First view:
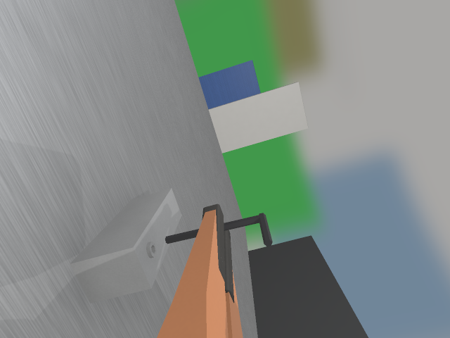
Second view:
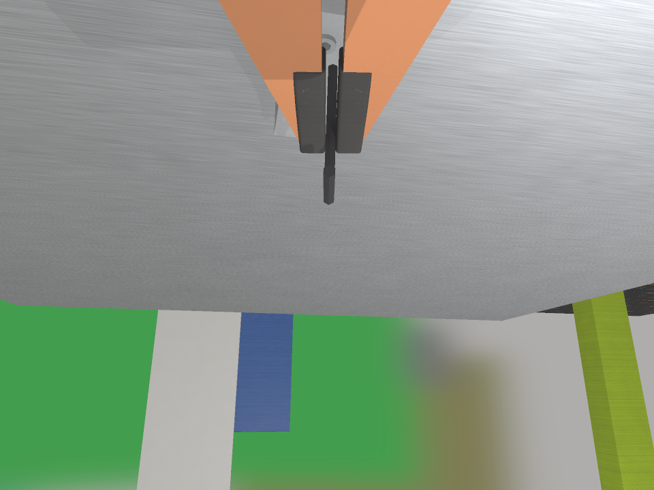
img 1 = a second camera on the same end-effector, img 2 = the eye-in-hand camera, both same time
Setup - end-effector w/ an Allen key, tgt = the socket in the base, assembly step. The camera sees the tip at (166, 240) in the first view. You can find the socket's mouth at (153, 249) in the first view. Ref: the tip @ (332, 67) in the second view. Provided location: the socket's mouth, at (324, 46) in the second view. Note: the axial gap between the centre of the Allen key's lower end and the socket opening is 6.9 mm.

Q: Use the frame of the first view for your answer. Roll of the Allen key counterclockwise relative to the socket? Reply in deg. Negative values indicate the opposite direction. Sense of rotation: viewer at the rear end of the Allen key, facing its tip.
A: 10.8
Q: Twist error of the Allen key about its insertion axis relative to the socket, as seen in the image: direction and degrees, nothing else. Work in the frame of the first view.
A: counterclockwise 10.8°
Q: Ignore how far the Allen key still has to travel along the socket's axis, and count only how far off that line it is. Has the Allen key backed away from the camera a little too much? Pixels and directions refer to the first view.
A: No
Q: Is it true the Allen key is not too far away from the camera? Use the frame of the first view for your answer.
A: Yes
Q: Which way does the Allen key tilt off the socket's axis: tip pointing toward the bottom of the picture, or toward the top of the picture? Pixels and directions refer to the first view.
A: up
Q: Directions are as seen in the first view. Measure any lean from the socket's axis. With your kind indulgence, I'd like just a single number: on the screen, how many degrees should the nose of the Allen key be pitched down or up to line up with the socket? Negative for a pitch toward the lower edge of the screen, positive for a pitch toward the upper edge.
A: -1.6°
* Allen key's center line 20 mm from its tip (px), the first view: (211, 229)
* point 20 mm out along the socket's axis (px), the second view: (324, 104)
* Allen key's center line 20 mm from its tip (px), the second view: (331, 126)
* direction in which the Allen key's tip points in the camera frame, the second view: [0.03, -0.95, 0.31]
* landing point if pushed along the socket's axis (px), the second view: (333, 47)
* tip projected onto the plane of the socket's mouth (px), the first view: (151, 244)
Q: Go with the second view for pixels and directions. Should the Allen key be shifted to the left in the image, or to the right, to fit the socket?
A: It should be shifted to the left.
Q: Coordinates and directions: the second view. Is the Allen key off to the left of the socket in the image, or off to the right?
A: It's off to the right.
